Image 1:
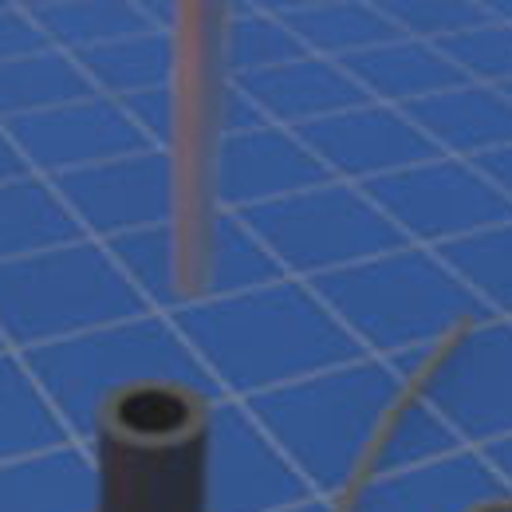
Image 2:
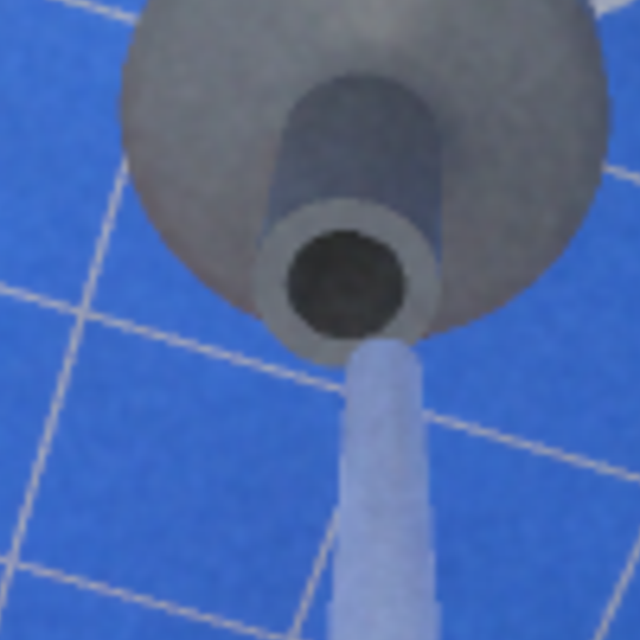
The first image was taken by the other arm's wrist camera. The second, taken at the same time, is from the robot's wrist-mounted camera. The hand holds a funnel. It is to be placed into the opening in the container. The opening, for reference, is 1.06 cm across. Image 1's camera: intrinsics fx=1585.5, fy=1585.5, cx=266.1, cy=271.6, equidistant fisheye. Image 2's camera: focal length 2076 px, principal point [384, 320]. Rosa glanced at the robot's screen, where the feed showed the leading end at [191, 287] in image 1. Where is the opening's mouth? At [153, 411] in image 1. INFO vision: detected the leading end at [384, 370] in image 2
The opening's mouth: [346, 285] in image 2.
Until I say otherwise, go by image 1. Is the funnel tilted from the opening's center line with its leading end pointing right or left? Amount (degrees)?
0 degrees
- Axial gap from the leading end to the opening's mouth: 22 mm
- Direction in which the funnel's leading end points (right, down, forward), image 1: [-0.05, 0.82, 0.56]
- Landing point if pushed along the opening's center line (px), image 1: [187, 415]
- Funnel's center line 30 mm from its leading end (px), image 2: [384, 594]
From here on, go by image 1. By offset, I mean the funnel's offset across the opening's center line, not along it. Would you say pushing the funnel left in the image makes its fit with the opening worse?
No
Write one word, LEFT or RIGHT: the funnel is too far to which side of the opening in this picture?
RIGHT
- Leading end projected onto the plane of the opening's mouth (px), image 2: [391, 253]
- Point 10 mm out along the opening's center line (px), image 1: [153, 356]
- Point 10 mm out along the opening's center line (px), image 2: [340, 336]
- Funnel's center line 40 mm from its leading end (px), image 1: [200, 26]
